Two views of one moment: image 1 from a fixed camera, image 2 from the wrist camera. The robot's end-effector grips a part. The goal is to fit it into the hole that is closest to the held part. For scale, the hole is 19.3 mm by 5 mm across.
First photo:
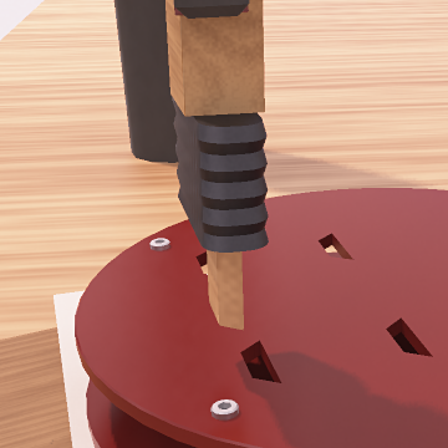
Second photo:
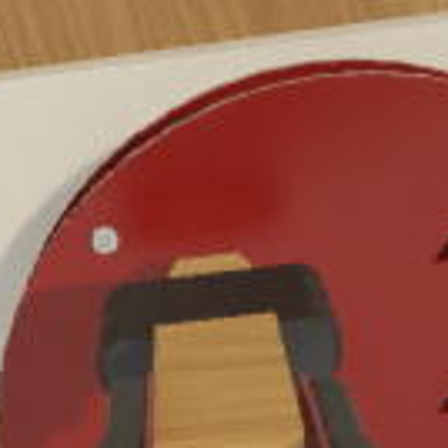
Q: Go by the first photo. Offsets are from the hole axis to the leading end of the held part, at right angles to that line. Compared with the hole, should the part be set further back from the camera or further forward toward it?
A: Further forward
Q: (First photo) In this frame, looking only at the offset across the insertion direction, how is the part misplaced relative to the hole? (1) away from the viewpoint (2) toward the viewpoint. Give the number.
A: 1
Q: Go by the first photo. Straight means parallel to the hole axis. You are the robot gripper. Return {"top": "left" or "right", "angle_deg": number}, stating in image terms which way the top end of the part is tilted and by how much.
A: {"top": "right", "angle_deg": 2}
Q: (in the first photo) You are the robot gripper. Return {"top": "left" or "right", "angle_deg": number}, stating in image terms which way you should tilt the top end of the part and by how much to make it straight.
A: {"top": "left", "angle_deg": 2}
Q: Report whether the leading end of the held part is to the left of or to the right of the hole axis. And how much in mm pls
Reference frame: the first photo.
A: left, 6 mm
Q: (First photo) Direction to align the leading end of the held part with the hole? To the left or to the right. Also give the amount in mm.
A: right, 6 mm
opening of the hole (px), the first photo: (258, 362)
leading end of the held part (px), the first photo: (224, 313)
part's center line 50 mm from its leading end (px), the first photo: (214, 60)
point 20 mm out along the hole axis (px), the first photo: (252, 273)
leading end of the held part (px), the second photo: (209, 266)
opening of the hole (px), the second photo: (199, 279)
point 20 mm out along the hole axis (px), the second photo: (202, 314)
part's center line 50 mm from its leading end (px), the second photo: (222, 387)
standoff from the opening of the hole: 11 mm
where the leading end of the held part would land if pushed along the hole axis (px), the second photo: (207, 249)
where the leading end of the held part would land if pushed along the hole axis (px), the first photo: (228, 362)
